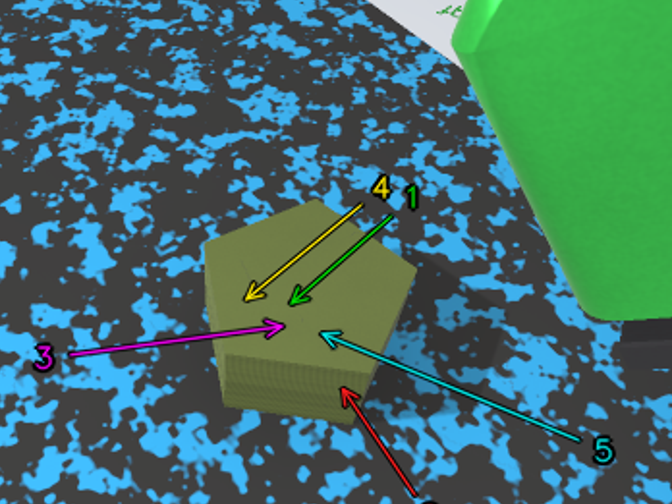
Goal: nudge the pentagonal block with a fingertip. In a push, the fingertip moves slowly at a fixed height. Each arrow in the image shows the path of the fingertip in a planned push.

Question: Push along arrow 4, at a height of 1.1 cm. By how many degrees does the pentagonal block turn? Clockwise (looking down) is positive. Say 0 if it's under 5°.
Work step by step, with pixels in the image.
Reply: The push goes from (361, 205) to (246, 298).
In the image, it goes mostly left.
The center of mass is at (301, 313). Projected to the push's height, it's at (300, 318).
The push's line passes above the center of mass.
Pushing left, above the center of mass, turns it counterclockwise.
Answer: -49
